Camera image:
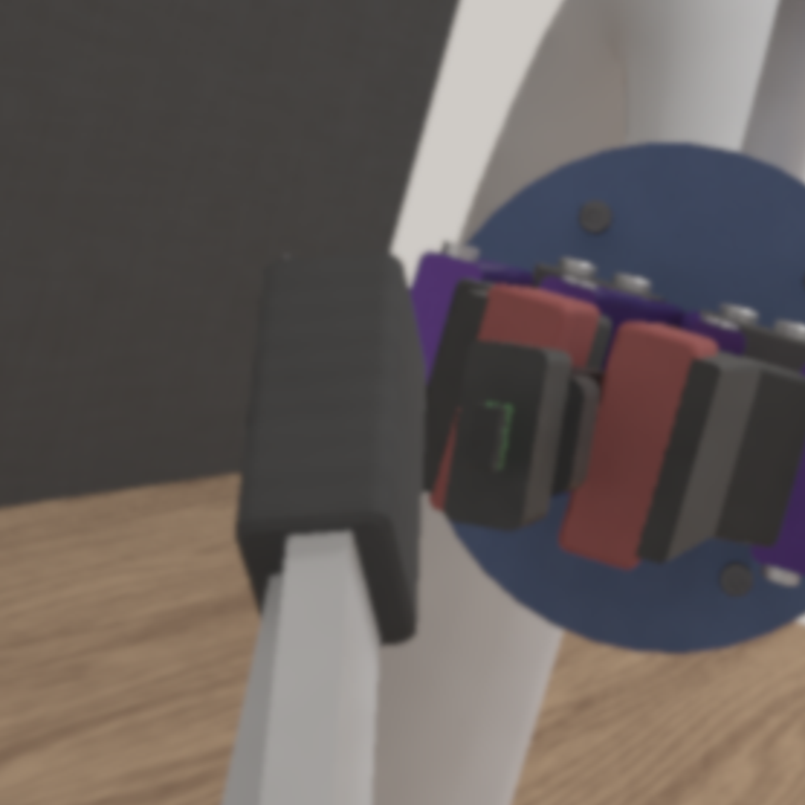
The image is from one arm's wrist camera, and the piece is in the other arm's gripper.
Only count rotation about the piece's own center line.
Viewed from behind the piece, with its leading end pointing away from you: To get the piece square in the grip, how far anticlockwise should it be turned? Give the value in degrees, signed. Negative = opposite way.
7
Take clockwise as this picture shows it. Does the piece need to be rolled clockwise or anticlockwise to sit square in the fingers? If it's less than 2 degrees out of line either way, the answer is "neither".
Clockwise
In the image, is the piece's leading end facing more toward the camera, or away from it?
Toward
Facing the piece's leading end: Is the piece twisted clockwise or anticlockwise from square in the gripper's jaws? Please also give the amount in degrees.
Anticlockwise, 7 degrees
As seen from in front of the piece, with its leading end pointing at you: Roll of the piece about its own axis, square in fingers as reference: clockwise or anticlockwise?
Anticlockwise
